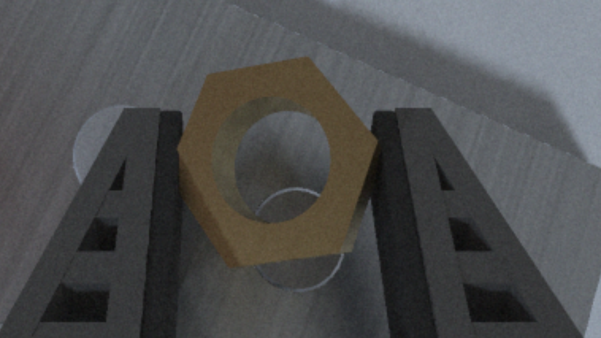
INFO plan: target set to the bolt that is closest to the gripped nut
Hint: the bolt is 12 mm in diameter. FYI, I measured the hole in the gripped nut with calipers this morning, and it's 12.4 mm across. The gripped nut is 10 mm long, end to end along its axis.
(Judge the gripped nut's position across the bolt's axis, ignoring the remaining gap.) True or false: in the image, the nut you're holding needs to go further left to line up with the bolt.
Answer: False
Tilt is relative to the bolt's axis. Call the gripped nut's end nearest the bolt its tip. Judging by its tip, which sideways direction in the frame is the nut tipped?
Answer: Right
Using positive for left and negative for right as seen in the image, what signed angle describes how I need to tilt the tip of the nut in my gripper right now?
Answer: 13°
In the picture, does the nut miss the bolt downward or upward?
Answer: It misses upward in the picture.
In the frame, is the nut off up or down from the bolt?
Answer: up
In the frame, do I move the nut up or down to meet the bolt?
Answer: down
